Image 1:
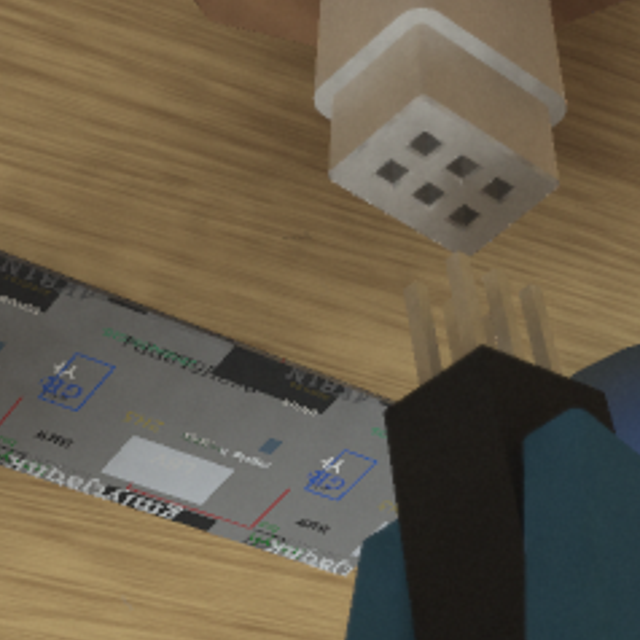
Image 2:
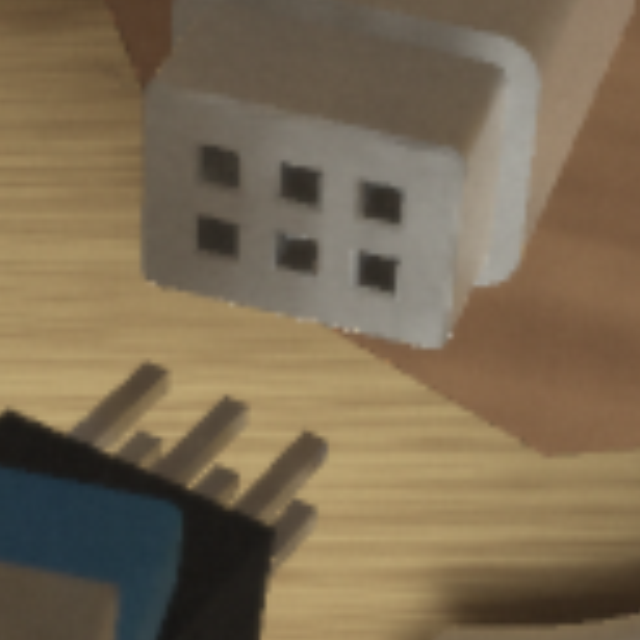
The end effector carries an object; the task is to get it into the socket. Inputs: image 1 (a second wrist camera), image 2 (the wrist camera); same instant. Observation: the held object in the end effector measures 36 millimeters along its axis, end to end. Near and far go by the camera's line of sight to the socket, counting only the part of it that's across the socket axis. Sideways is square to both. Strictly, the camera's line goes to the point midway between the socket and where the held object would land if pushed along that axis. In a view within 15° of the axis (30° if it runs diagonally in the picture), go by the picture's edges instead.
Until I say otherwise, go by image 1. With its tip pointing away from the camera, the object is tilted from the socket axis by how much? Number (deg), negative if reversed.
-9

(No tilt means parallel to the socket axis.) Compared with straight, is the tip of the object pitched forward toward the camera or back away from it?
The tip is pitched forward toward the camera.

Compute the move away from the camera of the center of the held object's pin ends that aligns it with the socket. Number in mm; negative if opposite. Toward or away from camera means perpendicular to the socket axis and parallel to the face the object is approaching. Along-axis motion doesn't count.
4

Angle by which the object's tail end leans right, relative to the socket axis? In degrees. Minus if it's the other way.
8

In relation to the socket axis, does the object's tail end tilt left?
no
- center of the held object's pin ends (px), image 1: [473, 288]
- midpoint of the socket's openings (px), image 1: [445, 182]
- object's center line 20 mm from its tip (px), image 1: [522, 523]
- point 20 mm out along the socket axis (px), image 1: [453, 356]
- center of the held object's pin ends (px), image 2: [231, 444]
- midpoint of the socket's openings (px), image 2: [296, 222]
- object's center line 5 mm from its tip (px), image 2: [185, 491]
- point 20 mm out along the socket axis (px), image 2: [184, 410]
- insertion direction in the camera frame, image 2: [0.18, -0.58, 0.79]
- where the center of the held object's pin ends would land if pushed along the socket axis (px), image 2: [318, 289]
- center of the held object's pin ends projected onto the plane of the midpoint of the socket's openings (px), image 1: [464, 150]

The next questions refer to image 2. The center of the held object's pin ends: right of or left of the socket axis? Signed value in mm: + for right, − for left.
3

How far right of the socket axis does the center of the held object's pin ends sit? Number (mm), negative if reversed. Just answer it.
3
